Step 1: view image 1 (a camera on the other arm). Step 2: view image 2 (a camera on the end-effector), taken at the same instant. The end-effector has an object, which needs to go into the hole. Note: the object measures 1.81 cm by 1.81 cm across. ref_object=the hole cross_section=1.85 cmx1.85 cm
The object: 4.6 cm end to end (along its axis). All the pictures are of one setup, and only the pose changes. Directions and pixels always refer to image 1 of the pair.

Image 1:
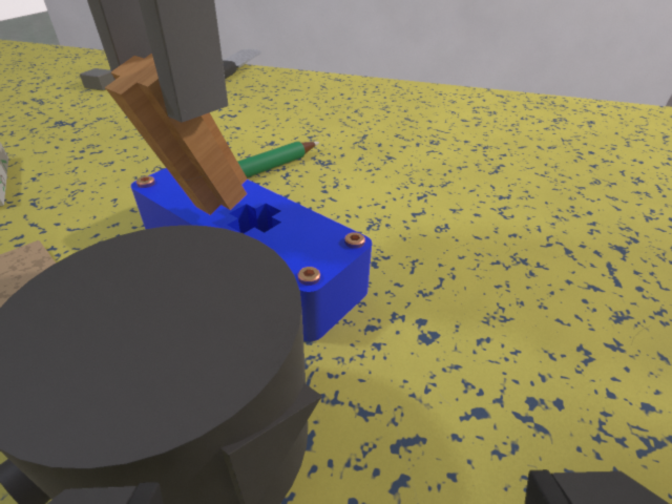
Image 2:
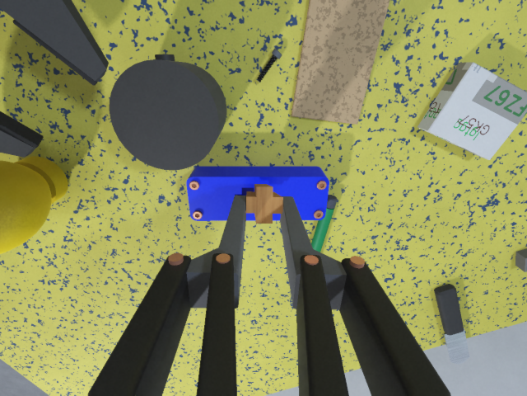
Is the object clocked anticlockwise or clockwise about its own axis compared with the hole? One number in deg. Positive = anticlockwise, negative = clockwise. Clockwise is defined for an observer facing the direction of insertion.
-1

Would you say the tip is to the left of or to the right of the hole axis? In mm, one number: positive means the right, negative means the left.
-9.8

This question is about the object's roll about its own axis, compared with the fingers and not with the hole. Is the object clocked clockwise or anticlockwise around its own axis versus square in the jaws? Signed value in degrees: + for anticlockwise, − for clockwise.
0

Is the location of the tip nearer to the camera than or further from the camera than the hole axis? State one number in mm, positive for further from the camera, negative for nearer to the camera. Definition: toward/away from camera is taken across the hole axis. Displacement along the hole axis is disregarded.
3.3

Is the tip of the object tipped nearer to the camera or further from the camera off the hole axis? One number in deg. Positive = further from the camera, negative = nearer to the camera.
11
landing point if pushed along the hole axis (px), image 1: [226, 216]
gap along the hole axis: 9.6 mm

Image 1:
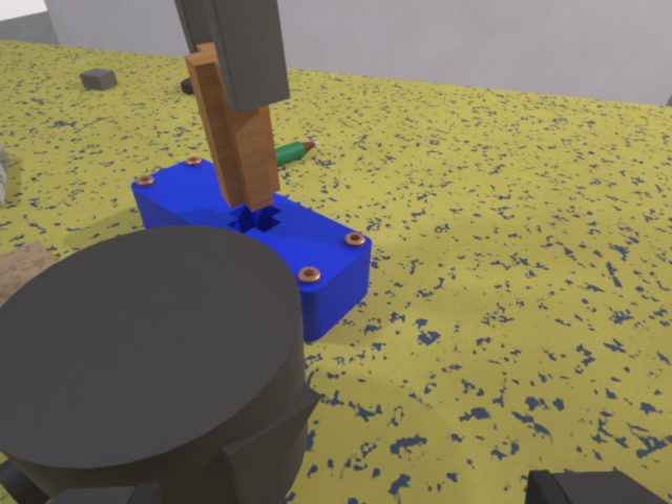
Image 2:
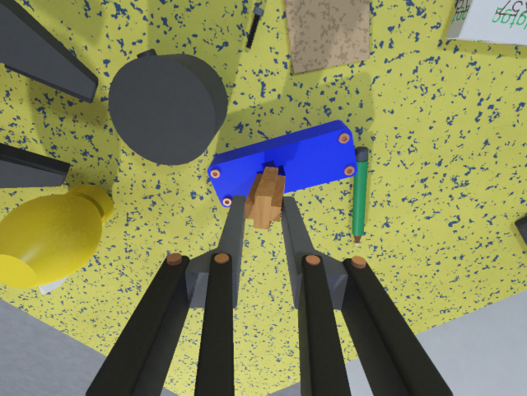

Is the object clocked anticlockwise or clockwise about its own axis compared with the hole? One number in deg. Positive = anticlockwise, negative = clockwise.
-19

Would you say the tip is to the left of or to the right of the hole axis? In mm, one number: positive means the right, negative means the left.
-0.1

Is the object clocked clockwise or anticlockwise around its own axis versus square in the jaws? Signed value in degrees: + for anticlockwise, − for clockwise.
-1

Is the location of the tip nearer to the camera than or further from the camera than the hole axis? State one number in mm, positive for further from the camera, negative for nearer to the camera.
0.0

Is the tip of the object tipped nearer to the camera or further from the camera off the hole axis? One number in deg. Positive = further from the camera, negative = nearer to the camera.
7
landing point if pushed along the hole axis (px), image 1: [254, 217]
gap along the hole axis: 10.1 mm

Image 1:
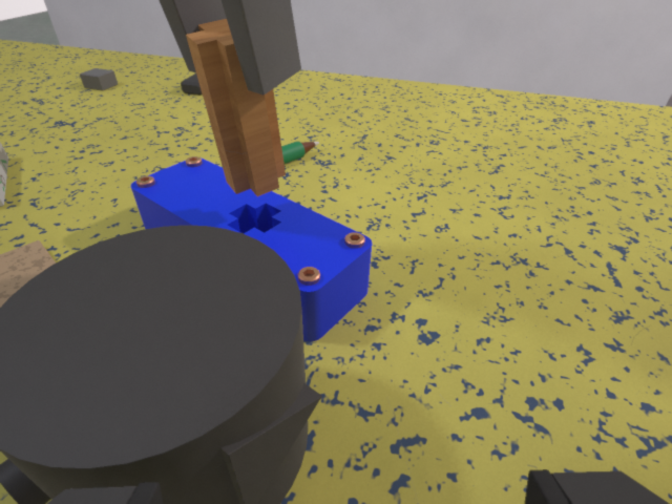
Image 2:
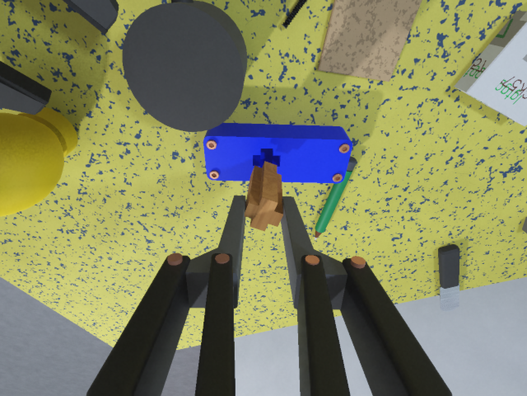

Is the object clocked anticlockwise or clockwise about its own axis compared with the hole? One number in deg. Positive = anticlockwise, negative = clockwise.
-18

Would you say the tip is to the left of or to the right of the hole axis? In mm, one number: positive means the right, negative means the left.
2.1

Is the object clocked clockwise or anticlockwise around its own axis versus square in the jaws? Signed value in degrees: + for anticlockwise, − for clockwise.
-18

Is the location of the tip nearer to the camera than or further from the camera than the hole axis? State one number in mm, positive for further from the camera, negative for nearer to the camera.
0.9

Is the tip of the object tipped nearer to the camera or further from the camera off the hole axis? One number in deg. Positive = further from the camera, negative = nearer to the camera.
7
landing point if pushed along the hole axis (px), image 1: [260, 215]
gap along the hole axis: 15.0 mm

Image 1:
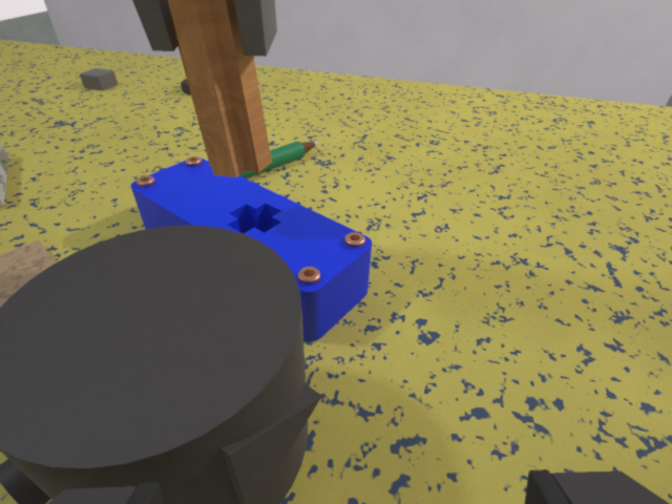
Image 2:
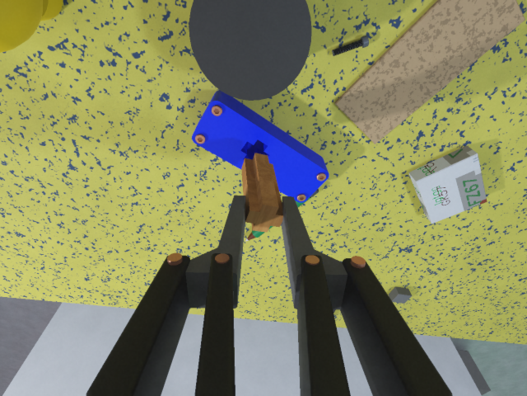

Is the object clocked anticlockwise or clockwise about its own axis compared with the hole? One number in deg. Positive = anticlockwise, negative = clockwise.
17

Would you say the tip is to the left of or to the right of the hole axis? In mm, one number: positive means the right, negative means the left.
-2.1

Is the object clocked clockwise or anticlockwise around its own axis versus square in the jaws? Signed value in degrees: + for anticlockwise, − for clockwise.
-16

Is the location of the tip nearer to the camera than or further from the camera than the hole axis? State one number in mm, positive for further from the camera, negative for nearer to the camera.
-1.6

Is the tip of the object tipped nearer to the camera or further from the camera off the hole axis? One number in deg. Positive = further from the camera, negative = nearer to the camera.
-5
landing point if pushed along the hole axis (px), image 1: [249, 220]
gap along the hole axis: 21.8 mm

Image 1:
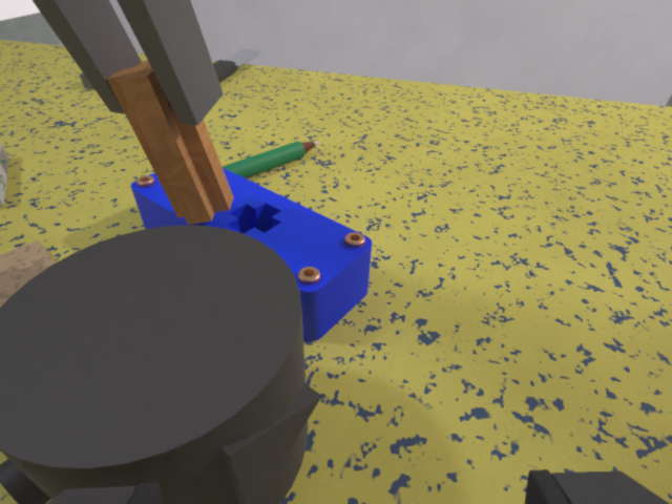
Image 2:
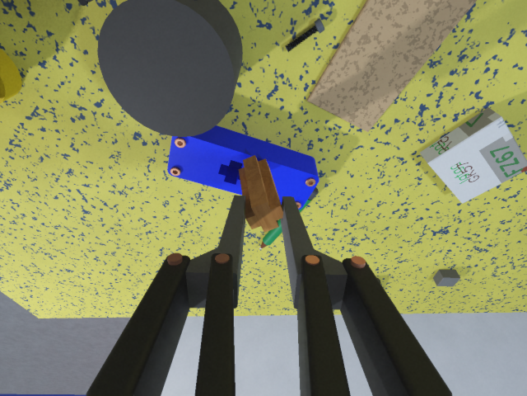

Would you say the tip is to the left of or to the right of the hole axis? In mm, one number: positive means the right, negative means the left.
-15.7

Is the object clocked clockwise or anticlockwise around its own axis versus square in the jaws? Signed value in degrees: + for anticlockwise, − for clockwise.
22
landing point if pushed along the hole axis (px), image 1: [209, 220]
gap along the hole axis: 5.4 mm
